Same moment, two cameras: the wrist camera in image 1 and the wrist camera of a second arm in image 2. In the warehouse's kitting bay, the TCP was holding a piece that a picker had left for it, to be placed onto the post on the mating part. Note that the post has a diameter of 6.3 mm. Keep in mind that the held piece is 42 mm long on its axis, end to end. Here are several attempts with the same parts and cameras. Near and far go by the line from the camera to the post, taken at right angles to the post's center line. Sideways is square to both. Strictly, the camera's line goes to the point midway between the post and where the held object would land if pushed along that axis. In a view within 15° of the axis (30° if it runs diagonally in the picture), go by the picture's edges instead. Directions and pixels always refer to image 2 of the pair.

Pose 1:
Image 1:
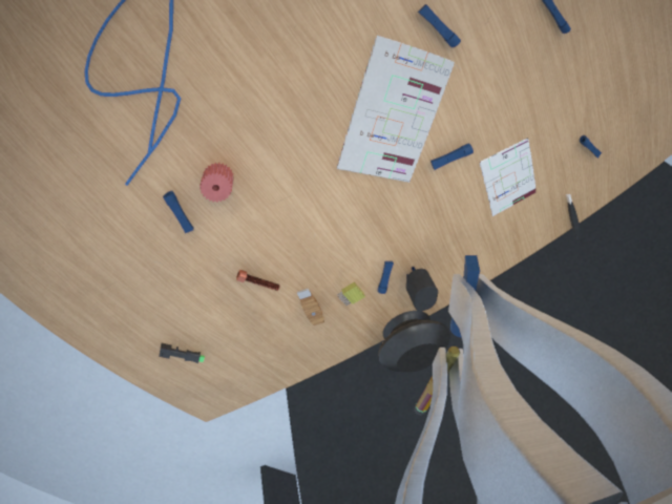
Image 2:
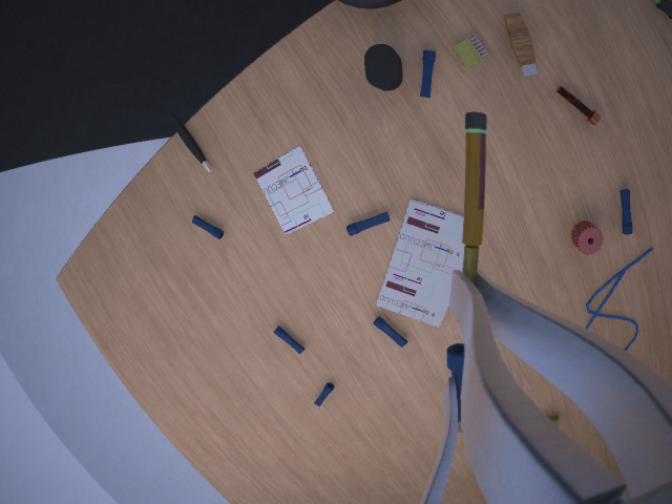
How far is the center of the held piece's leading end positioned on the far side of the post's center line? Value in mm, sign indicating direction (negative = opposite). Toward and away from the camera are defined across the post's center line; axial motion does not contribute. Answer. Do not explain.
3.8
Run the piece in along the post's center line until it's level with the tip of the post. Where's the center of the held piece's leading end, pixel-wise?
[462, 319]
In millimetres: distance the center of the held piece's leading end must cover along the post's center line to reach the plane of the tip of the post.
14.9 mm

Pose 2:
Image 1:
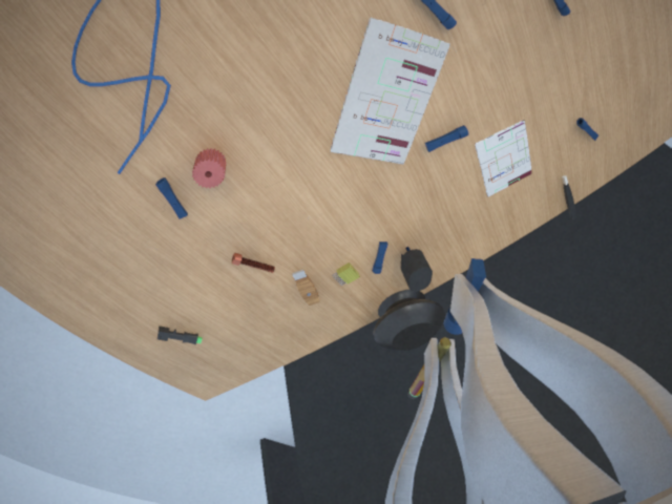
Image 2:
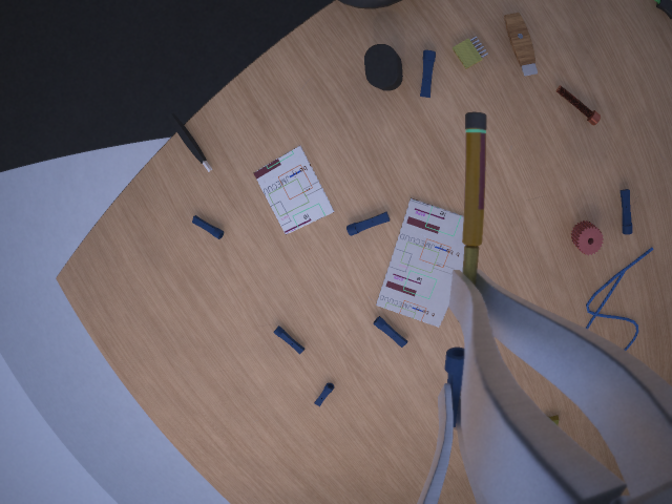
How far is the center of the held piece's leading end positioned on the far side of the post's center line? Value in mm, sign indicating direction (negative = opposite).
1.7
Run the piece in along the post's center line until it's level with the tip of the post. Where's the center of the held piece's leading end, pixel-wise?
[462, 321]
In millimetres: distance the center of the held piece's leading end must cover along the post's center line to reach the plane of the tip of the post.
15.5 mm

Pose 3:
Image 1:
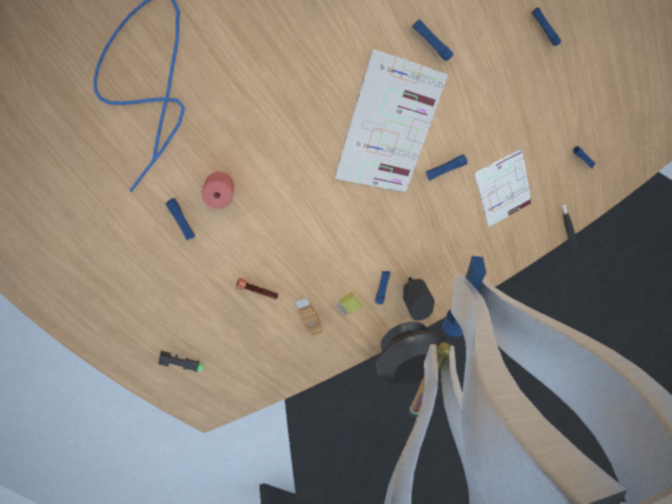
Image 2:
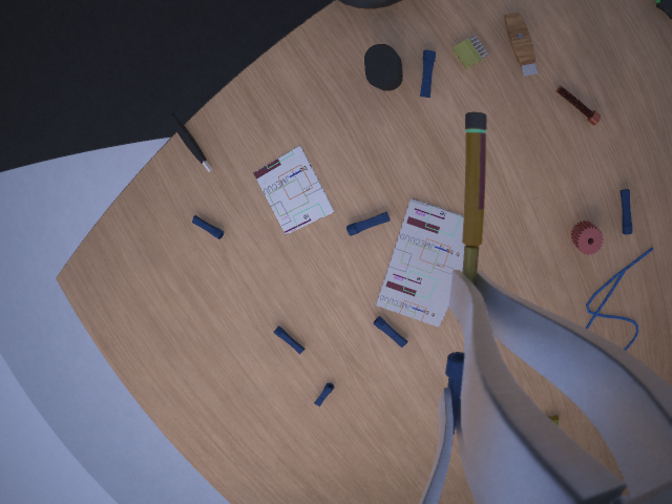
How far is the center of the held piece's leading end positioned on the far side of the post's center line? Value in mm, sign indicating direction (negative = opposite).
0.0
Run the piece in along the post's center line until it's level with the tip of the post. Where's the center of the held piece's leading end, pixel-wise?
[464, 323]
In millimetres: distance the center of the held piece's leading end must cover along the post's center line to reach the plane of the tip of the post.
16.8 mm
